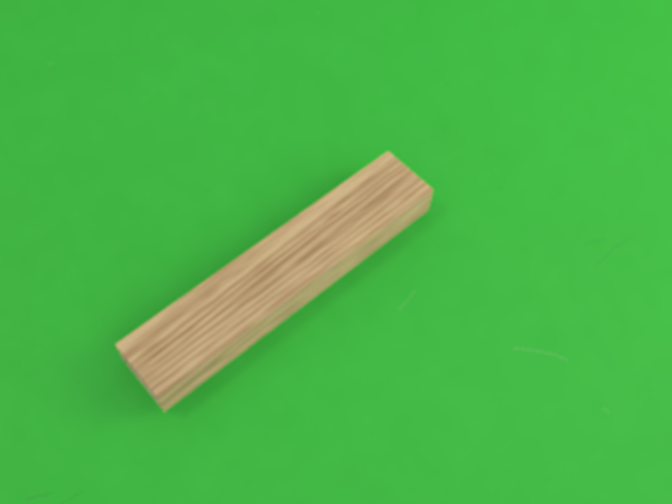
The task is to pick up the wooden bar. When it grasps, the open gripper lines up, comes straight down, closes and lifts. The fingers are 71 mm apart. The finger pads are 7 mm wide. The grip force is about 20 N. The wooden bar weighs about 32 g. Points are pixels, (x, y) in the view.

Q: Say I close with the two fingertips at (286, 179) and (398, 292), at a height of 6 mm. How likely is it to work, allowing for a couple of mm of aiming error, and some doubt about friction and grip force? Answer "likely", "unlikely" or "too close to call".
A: likely
